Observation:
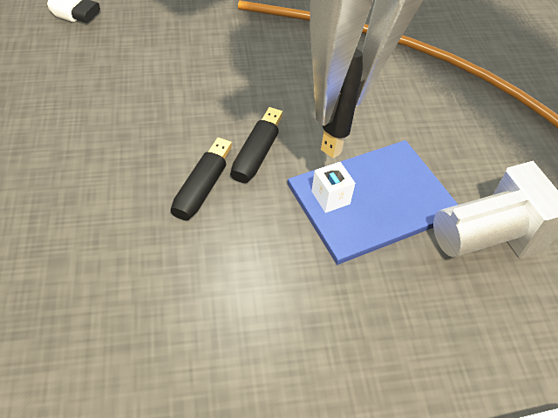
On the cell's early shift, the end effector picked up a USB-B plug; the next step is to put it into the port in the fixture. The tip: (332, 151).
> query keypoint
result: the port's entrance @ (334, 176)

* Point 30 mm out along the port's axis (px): (343, 132)
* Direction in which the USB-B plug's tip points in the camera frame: [-0.08, 0.73, 0.68]
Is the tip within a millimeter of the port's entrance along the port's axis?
No
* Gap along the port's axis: 13 mm
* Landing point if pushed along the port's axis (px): (329, 169)
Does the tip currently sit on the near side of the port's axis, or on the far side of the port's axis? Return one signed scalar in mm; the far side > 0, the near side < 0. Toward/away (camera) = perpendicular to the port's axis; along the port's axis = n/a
4
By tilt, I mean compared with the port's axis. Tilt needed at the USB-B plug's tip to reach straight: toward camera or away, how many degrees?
Away, 10°
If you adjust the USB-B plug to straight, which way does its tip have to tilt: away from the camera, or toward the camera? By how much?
Away from the camera, 10 degrees
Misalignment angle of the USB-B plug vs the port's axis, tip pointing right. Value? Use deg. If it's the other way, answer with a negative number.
0
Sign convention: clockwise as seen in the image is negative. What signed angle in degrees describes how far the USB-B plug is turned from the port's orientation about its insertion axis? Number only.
16
